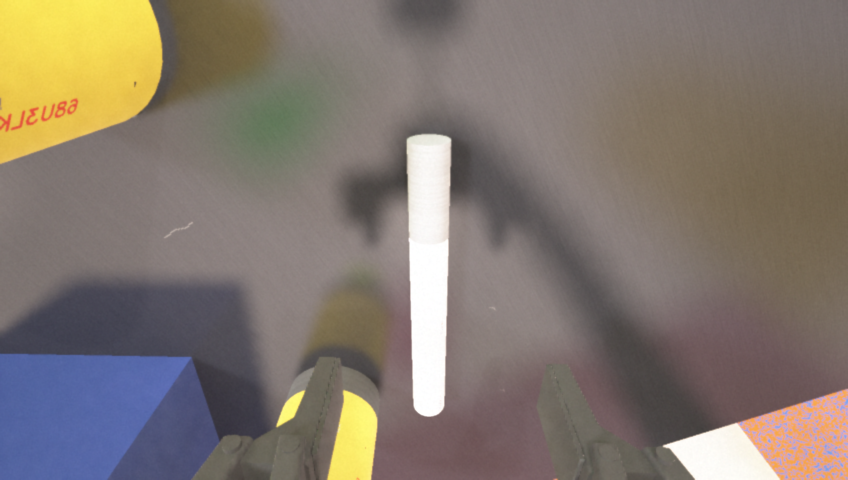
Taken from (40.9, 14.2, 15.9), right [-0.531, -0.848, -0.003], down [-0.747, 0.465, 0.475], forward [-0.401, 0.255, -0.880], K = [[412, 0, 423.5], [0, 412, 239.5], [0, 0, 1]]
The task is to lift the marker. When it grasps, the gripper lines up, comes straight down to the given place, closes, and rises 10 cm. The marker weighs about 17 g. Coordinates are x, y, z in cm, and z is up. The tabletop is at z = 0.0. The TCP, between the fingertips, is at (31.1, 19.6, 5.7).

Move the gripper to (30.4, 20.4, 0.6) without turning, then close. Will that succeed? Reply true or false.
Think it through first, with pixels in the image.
Open fingertips: (356, 311) and (503, 315)
Their height above the table: 0.6 cm
Way in: clear.
The fingers overlap it by 1.0 cm from their tips.
Width at the pads: 1.6 cm
Once gripped, the pads press on it head-on.
Weight: about 17 g
Center of mass: (428, 294), 1.3 cm horizontally from the middle of where it's gripped
The pads can hold that.
Answer: true

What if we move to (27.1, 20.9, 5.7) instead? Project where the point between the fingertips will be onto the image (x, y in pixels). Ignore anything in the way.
(464, 456)

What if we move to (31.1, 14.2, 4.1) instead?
(574, 288)

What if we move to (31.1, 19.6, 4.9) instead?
(441, 367)

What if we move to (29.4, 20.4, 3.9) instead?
(443, 381)

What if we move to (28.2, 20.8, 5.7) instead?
(453, 440)

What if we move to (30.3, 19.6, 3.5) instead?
(450, 353)

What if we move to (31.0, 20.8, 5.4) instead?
(413, 390)

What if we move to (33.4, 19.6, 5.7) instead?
(404, 339)
